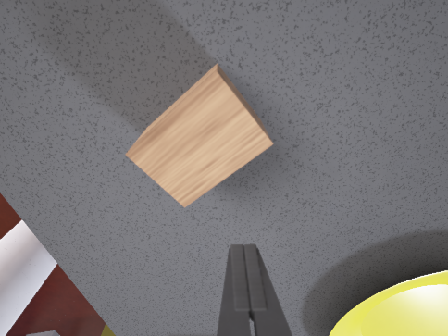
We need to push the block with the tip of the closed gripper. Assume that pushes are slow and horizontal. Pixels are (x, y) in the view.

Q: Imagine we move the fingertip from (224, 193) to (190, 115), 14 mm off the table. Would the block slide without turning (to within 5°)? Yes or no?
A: No
